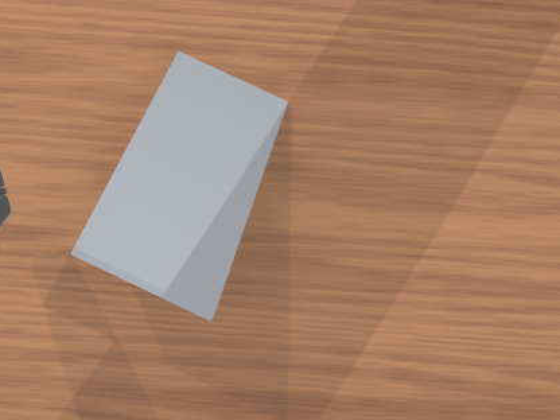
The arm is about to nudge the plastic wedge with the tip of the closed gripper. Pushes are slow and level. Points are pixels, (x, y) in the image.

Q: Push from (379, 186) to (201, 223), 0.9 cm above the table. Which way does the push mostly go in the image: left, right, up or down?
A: left

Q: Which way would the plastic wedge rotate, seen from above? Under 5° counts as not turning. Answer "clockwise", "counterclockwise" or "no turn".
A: clockwise
